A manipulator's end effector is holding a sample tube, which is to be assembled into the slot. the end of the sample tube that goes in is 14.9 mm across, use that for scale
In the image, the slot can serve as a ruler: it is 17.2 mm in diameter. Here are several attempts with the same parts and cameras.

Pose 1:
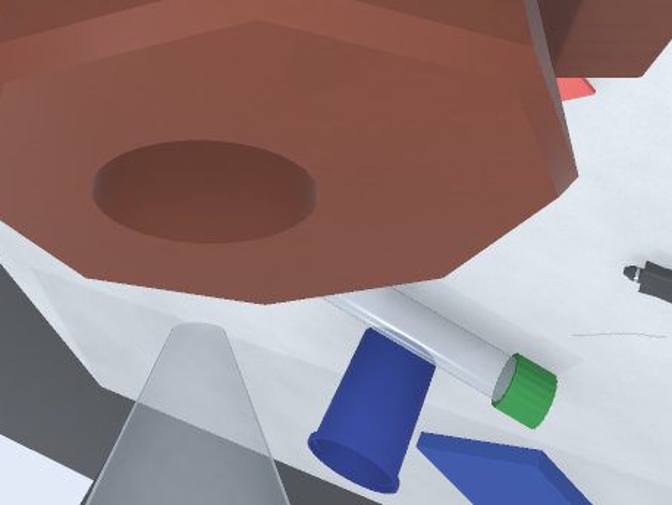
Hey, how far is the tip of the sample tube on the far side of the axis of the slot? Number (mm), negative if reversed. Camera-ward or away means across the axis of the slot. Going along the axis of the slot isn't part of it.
0

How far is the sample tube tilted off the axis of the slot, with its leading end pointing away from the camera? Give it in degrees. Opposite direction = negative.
0

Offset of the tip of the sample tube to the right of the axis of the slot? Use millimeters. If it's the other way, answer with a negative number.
0

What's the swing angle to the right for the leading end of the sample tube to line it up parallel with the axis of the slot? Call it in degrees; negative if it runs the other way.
0

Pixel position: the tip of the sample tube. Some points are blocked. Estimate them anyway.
[198, 331]

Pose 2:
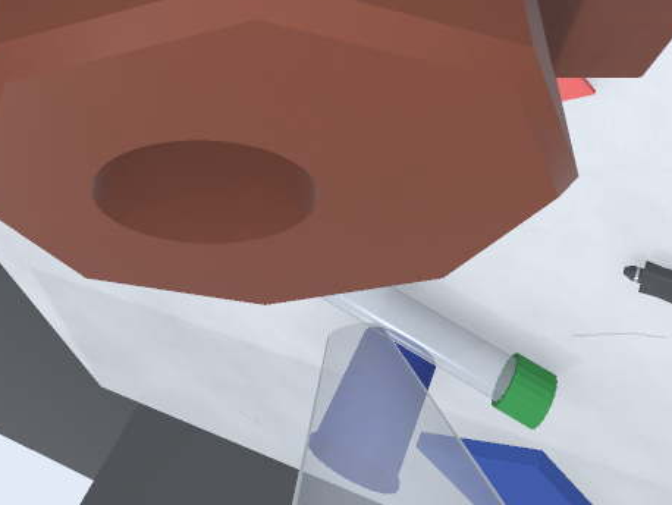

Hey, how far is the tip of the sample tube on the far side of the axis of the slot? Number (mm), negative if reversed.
-4

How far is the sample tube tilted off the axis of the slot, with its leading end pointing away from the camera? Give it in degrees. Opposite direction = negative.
-1

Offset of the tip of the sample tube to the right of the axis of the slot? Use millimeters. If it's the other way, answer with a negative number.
11

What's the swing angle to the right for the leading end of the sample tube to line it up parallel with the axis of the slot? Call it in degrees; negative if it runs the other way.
9

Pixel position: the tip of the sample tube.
[355, 332]

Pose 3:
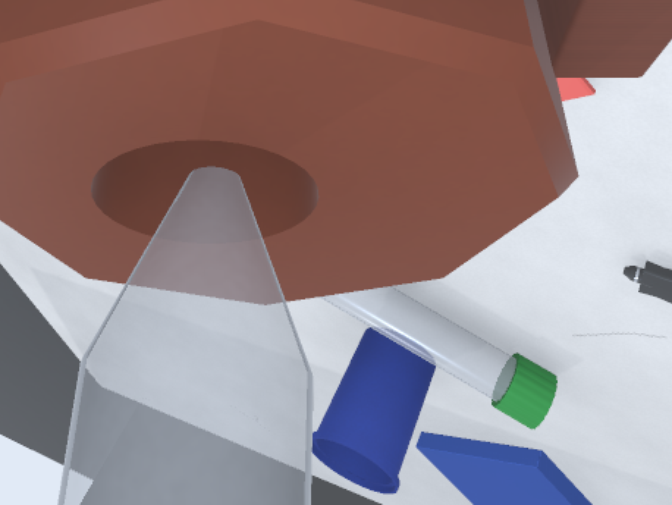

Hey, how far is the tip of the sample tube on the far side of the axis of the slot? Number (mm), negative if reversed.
-4

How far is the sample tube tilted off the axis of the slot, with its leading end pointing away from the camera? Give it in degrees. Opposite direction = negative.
-4

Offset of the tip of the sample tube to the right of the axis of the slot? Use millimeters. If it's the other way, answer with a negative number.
1

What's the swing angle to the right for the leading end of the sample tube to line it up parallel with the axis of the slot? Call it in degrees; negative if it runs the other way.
-2

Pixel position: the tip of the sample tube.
[214, 177]

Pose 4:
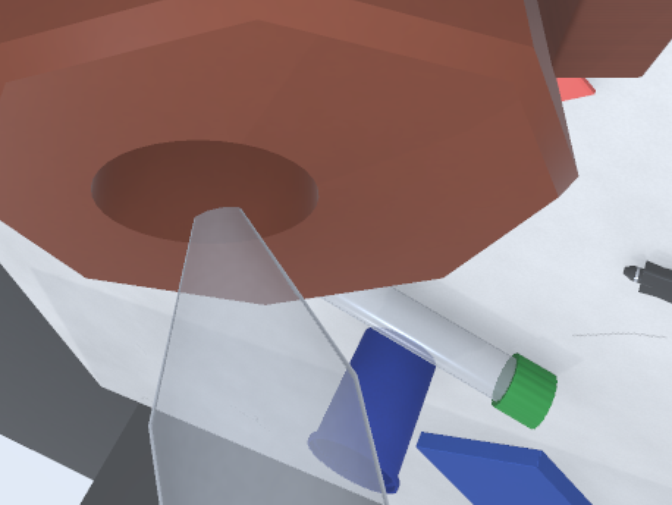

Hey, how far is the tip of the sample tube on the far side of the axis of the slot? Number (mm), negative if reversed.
2

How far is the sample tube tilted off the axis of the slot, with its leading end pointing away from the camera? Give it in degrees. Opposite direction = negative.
-9

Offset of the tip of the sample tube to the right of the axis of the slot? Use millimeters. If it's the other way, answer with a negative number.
1

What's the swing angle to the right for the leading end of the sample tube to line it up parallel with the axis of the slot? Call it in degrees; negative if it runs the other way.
13

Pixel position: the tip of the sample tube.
[217, 215]
